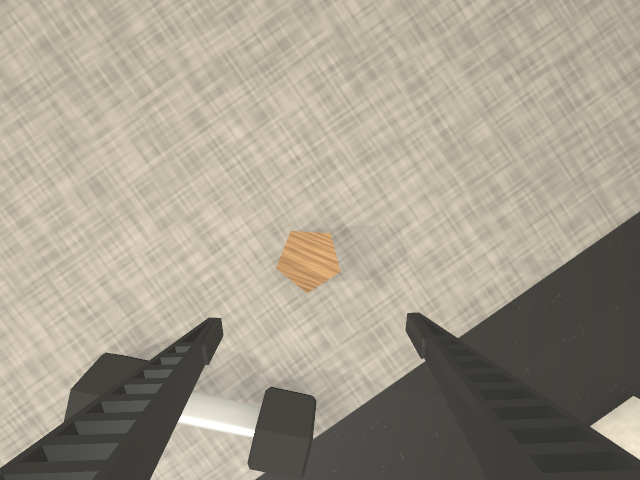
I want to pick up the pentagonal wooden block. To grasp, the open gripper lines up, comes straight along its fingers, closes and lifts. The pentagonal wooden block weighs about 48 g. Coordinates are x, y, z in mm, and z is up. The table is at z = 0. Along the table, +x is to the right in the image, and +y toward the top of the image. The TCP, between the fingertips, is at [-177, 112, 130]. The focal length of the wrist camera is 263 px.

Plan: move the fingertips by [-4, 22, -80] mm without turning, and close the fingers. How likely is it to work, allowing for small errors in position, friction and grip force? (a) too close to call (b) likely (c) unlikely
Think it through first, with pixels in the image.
Open fingertips: [251, 263] and [366, 261]
Their height above the table: 51 mm
Way in: clear.
Between the pads: nothing. They close 9 mm short of it.
Answer: c

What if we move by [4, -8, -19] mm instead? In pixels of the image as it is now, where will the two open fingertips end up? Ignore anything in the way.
[241, 329] and [400, 324]

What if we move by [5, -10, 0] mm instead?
[233, 346] and [415, 341]
